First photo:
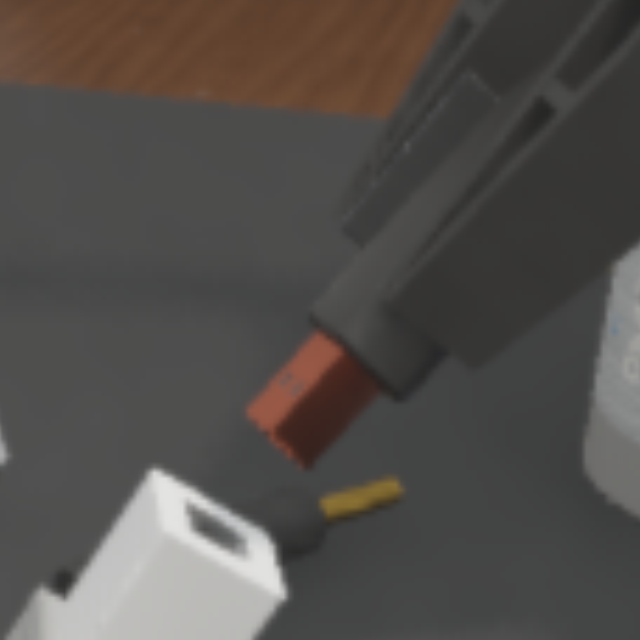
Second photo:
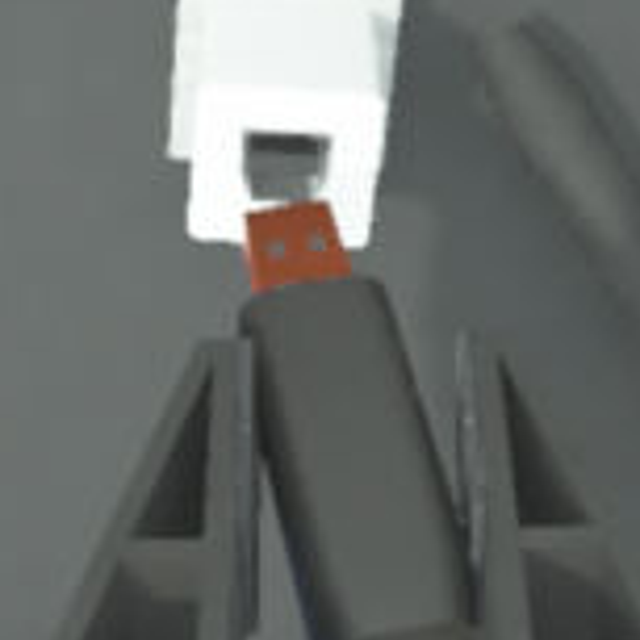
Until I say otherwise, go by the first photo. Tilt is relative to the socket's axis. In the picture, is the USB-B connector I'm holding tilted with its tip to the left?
Yes
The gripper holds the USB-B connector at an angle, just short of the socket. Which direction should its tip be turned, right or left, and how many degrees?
Right, 8 degrees
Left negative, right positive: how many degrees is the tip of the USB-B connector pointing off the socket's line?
-8°
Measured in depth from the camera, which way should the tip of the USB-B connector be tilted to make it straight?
Away from the camera
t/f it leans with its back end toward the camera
false
